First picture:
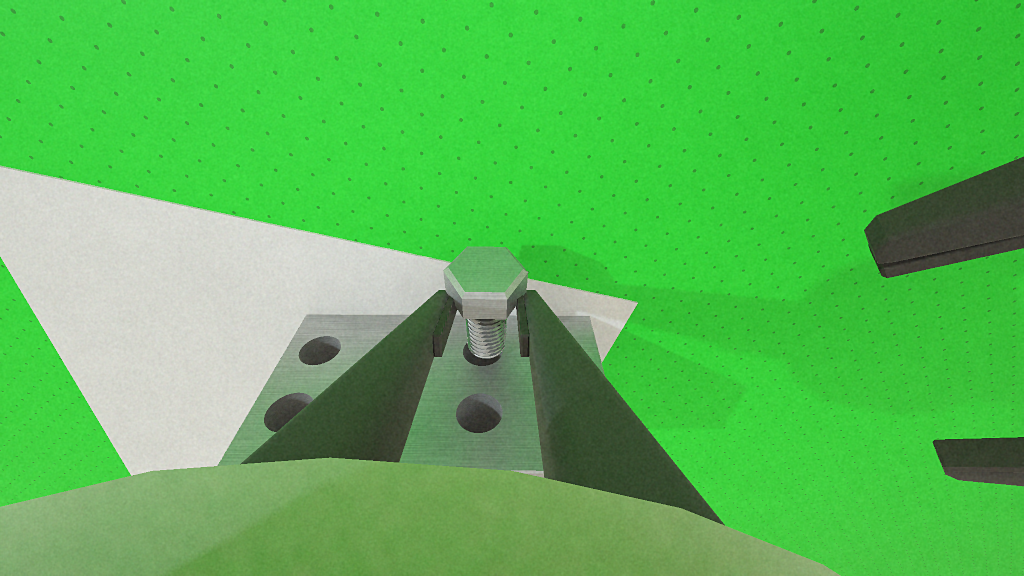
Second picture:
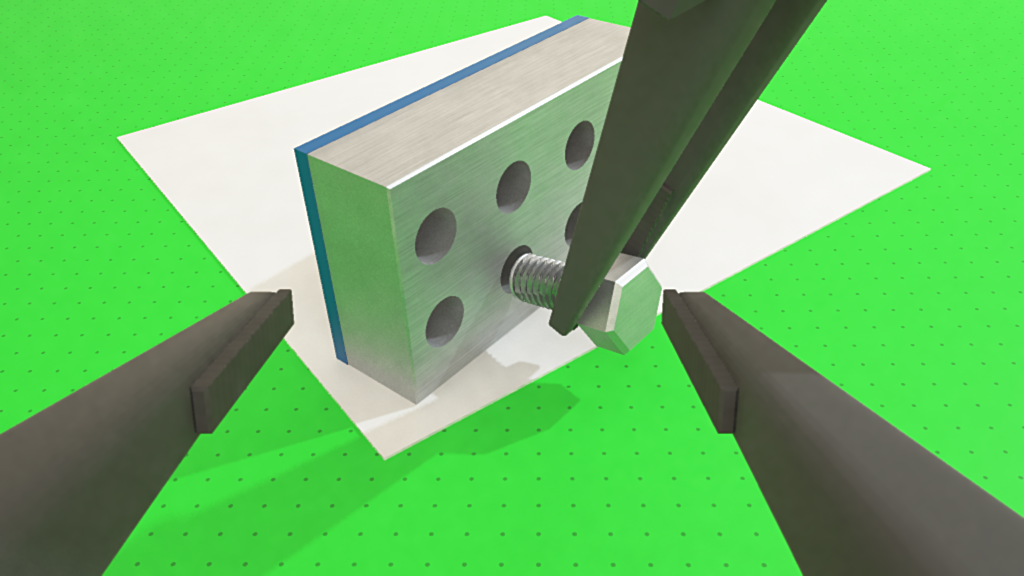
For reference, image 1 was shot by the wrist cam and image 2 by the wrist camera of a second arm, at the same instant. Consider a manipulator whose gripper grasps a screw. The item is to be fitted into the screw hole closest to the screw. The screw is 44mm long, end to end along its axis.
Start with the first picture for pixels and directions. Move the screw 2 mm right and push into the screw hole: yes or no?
No. That move goes the wrong way. Tilt the screw's back end 10 deg farther from the camera, pivoting on its leading end. Shift the screw 2 mm left. Then slide it straight in.
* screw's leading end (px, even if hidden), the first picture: (486, 343)
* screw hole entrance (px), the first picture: (482, 350)
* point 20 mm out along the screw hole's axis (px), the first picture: (481, 315)
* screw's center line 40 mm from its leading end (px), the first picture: (485, 276)
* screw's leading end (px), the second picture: (524, 276)
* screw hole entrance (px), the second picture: (517, 269)
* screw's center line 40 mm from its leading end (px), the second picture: (627, 305)
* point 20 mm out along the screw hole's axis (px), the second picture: (566, 291)
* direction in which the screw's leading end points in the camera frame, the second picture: [-0.74, -0.22, 0.63]
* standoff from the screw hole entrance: 4 mm
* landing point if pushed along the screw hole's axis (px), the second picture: (513, 271)
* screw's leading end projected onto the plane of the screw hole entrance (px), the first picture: (486, 350)

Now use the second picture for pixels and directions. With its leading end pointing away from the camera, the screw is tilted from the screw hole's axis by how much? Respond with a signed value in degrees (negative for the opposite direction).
+7

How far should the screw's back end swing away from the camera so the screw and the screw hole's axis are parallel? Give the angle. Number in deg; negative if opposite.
+7
